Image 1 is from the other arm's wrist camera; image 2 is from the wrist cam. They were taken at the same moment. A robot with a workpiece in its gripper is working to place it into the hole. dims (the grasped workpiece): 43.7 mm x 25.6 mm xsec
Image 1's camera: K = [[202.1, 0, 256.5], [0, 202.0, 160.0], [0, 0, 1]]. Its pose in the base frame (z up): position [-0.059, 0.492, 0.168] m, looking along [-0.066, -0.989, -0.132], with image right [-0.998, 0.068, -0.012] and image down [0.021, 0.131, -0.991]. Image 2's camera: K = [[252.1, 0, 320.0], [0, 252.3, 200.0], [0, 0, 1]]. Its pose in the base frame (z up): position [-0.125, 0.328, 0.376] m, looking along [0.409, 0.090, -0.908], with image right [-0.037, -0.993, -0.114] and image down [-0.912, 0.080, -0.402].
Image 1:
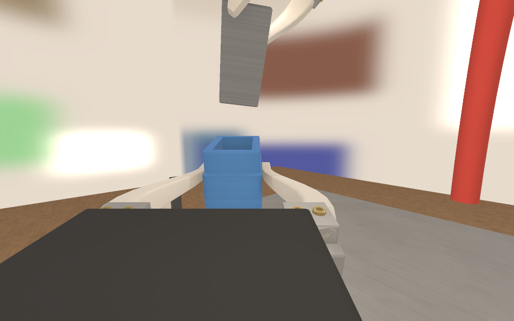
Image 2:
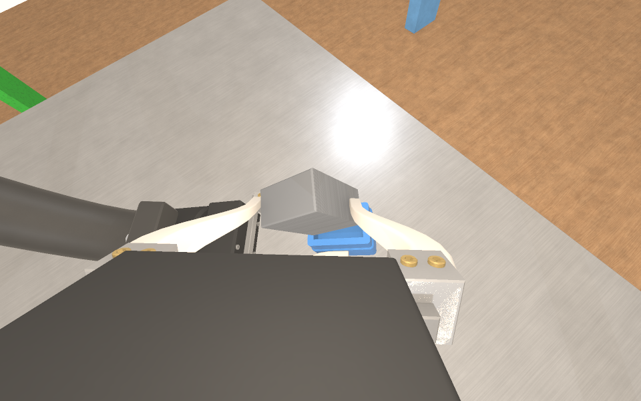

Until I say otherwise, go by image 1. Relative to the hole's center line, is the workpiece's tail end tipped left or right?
right

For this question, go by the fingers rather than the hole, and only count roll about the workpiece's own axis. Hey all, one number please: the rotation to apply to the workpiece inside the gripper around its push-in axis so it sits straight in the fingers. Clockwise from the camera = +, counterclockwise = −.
8.5°

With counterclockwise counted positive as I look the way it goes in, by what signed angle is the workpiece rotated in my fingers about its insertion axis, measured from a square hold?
8.5°

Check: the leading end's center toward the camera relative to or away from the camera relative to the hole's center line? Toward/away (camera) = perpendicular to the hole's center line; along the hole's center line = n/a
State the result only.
away

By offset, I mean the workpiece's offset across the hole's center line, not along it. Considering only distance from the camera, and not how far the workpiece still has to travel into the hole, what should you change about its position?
Move it closer to the camera

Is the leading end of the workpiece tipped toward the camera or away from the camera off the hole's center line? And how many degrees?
20.7° away

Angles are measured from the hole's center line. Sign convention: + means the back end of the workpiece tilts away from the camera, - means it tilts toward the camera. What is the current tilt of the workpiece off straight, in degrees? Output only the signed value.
-20.7

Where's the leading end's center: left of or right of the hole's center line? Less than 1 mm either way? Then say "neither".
right
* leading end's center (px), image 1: x=239, y=93
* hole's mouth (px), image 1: x=235, y=142
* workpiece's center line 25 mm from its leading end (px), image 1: x=242, y=57
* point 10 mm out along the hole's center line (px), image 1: x=235, y=129
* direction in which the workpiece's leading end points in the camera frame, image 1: [-0.14, 0.78, 0.61]
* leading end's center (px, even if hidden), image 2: x=335, y=213
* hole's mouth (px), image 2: x=337, y=223
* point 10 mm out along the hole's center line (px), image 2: x=335, y=220
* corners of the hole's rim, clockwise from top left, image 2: x=314, y=211, x=362, y=208, x=363, y=237, x=313, y=239
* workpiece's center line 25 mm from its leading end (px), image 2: x=315, y=207
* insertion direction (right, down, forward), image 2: [0.29, 0.38, 0.88]
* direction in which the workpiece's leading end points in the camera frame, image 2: [0.60, 0.20, 0.78]
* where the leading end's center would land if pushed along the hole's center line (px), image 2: x=344, y=227
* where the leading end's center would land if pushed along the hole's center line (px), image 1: x=240, y=140

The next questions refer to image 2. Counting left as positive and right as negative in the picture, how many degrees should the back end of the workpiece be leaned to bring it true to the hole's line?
-20.1°

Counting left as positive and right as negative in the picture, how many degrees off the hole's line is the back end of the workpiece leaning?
20.1°
